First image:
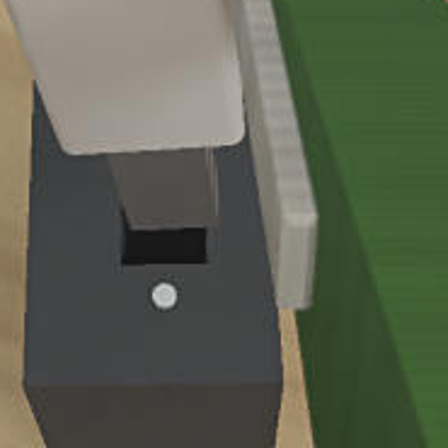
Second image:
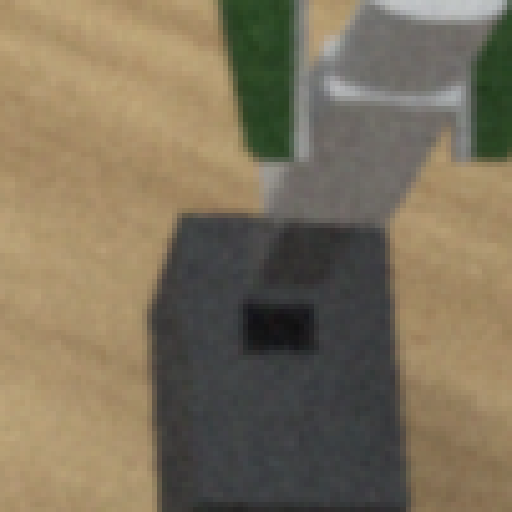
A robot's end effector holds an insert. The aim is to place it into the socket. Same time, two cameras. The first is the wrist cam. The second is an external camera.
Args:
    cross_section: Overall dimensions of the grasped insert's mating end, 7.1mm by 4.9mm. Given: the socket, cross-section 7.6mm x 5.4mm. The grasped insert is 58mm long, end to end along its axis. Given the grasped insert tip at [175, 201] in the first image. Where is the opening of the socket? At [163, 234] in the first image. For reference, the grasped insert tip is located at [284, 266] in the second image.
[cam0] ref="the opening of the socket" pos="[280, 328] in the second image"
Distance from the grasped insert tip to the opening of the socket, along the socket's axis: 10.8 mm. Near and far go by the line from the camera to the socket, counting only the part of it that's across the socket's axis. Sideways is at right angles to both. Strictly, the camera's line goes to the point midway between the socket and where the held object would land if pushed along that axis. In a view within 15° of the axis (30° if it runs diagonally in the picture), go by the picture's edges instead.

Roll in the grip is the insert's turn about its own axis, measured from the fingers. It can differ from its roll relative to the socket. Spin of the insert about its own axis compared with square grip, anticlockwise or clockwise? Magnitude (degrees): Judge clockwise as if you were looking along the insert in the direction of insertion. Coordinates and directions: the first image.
0 deg
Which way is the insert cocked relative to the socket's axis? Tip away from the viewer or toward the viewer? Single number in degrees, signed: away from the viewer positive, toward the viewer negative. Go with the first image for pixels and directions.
-1
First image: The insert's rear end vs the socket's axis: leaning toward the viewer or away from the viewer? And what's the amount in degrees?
Away, 1 deg
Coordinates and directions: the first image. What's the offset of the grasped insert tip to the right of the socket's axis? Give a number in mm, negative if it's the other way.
1.2
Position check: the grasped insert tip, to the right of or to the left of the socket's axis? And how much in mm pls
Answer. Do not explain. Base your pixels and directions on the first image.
Right, 1.2 mm
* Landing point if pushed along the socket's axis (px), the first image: [178, 250]
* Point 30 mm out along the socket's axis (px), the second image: [329, 193]
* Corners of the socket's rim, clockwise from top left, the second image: [241, 303], [315, 305], [318, 353], [244, 350]
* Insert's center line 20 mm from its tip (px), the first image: [144, 85]
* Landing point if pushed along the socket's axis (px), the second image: [266, 314]
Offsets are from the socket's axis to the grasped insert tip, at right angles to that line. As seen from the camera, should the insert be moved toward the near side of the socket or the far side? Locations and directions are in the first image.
far
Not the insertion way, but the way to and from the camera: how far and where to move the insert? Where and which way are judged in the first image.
1.6 mm farther from the camera
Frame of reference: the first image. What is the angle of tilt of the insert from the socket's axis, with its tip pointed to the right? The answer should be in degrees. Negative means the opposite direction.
5
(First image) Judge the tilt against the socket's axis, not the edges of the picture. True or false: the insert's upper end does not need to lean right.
false
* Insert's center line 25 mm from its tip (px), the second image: [346, 155]
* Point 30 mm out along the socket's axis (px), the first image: [150, 73]
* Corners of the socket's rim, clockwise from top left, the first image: [120, 206], [204, 204], [207, 262], [120, 264]
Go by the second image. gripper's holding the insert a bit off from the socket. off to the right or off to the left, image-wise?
to the left
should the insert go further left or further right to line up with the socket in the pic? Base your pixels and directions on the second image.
further right
